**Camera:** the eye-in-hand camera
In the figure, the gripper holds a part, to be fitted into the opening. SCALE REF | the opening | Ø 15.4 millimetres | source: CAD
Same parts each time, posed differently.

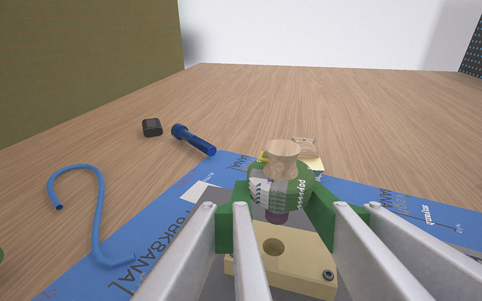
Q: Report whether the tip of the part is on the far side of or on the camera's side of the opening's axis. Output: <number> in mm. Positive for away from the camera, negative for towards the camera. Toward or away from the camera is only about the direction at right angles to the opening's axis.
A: 0.0
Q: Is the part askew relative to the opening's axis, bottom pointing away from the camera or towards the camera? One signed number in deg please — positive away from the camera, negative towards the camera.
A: 0
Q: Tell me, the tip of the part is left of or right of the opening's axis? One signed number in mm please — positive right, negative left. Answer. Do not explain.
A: 0.0
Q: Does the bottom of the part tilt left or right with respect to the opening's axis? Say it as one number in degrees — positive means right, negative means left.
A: 0
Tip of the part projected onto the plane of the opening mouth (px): (273, 246)

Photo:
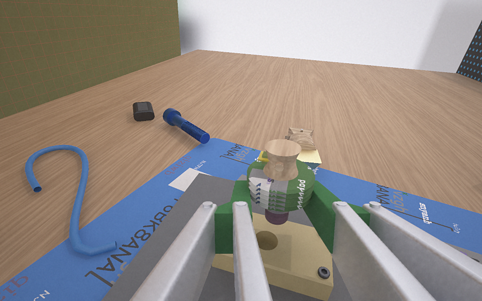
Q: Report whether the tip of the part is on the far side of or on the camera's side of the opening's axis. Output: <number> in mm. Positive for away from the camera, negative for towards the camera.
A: 7.6
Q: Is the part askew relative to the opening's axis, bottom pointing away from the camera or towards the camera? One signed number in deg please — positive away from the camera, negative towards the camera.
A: -1
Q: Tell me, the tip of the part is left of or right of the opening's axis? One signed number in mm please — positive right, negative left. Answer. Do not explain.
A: 3.9
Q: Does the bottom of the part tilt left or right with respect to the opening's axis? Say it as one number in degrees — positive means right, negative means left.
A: 3
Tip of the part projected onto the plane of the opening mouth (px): (273, 232)

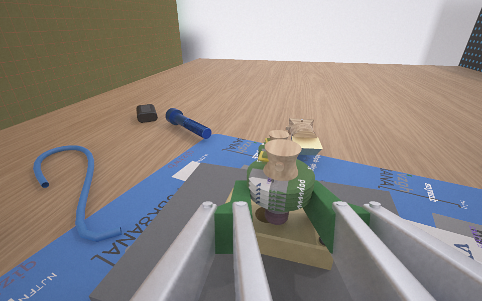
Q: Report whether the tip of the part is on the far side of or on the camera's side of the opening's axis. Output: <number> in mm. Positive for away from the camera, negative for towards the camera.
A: -1.5
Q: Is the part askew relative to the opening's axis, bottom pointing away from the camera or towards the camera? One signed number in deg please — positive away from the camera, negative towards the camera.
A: 0
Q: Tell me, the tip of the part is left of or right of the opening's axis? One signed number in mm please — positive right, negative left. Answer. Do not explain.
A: 6.0
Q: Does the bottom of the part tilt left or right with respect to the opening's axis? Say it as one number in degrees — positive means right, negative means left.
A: 0
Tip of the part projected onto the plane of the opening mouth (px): (276, 216)

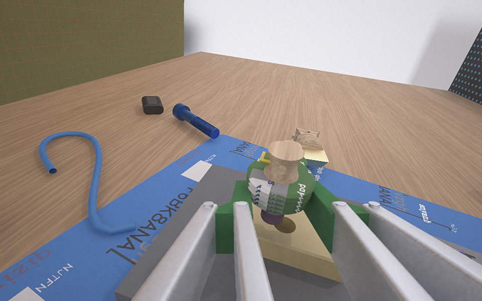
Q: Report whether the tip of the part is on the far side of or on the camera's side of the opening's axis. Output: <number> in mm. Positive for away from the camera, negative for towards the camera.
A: -7.9
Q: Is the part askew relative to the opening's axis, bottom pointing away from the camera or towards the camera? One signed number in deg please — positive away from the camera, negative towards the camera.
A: 3
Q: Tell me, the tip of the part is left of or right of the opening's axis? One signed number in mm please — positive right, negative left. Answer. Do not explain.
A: -9.3
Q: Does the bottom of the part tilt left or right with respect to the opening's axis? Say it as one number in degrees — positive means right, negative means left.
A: 1
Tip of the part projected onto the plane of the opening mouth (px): (268, 228)

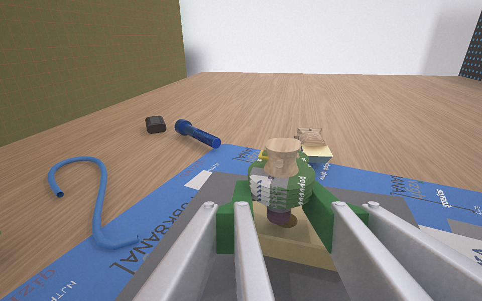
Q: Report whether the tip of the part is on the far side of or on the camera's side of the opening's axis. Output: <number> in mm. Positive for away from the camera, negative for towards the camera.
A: -3.8
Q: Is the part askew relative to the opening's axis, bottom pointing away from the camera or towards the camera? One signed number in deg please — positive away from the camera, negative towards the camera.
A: 0
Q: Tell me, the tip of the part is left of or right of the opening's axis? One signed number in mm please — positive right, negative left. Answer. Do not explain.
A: -4.7
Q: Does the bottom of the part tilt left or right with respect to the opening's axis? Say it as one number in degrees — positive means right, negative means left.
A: 1
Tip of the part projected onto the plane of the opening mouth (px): (277, 222)

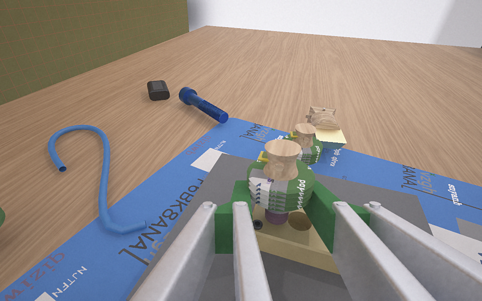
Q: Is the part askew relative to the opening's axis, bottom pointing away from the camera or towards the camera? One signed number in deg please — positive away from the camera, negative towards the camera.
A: -5
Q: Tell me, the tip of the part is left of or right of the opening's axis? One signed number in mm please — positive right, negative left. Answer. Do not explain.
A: -14.5
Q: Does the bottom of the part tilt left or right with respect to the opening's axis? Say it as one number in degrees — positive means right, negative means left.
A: 4
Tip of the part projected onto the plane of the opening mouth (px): (276, 217)

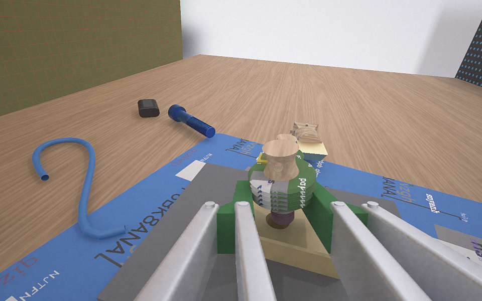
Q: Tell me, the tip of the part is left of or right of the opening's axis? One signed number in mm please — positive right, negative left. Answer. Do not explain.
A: 2.6
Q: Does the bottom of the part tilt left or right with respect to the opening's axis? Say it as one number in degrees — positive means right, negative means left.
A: 9
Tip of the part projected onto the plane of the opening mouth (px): (281, 220)

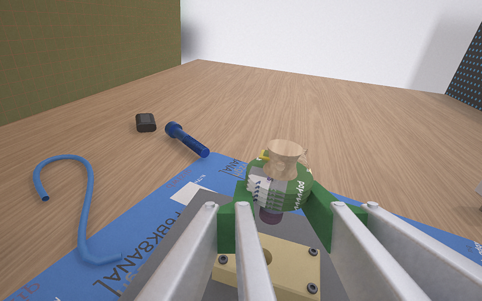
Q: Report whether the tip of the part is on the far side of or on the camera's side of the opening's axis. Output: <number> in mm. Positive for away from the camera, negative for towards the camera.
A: 0.0
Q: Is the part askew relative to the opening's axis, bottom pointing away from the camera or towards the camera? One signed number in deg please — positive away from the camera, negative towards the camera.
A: -1
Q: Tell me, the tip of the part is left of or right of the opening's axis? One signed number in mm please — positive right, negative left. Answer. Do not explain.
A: 0.1
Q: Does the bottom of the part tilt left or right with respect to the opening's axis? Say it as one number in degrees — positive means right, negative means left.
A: 0
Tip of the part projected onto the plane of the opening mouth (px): (261, 256)
